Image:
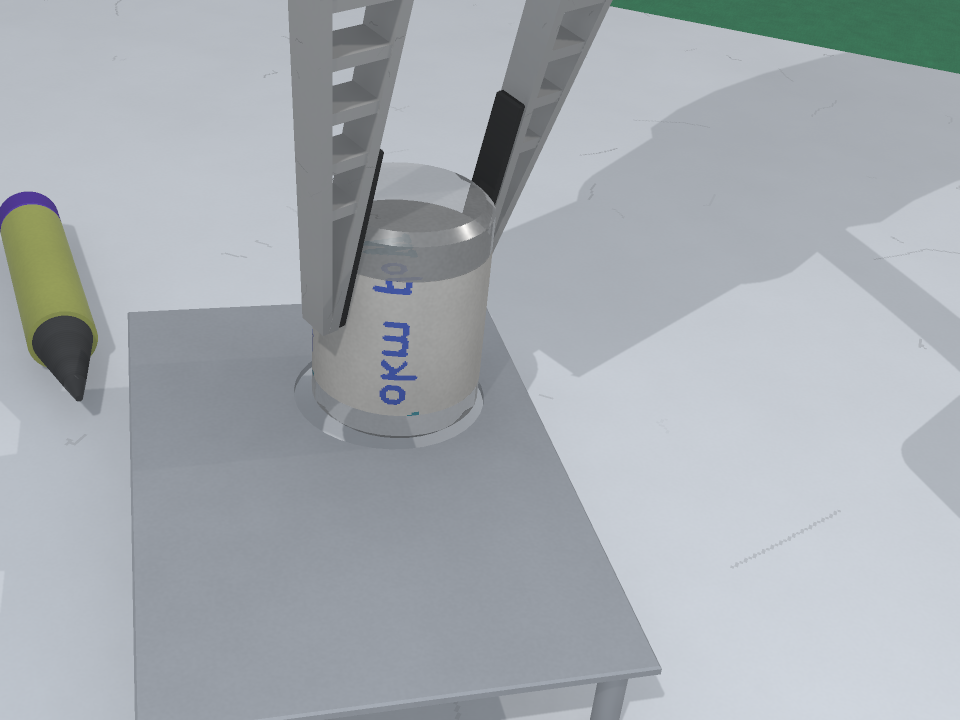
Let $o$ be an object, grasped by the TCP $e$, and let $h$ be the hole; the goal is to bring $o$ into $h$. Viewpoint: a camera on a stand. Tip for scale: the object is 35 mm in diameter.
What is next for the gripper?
It's lined up and straight, so guide it straight in.

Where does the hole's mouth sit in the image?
(389, 391)

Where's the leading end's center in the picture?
(394, 394)

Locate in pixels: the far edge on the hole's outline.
(392, 341)

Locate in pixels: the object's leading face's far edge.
(396, 355)

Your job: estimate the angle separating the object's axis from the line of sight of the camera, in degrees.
55°

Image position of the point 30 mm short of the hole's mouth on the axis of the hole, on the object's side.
(396, 268)

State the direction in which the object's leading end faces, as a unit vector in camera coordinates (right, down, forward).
[-0.09, 0.84, 0.54]

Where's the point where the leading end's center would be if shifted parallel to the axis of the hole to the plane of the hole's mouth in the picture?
(394, 395)

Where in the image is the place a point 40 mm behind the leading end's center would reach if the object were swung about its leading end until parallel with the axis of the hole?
(404, 226)

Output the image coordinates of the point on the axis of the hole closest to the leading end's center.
(389, 391)
